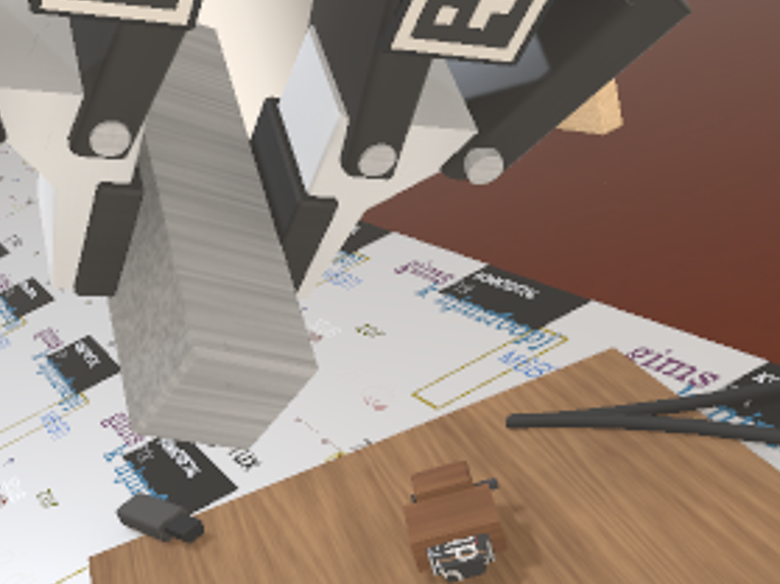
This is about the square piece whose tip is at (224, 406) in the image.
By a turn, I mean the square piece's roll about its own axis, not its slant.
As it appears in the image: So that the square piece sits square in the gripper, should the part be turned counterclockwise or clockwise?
counterclockwise
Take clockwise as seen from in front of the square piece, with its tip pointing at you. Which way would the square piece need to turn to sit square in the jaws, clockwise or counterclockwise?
counterclockwise
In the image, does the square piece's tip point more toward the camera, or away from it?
toward
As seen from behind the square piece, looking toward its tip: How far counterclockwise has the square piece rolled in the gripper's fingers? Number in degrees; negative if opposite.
13
